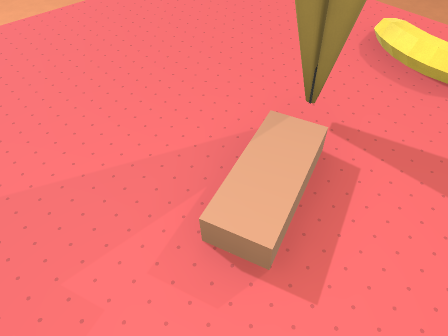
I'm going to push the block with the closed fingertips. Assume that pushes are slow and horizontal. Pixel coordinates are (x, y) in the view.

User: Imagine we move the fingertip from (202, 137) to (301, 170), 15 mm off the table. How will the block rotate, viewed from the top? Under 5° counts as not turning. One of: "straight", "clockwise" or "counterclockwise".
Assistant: clockwise
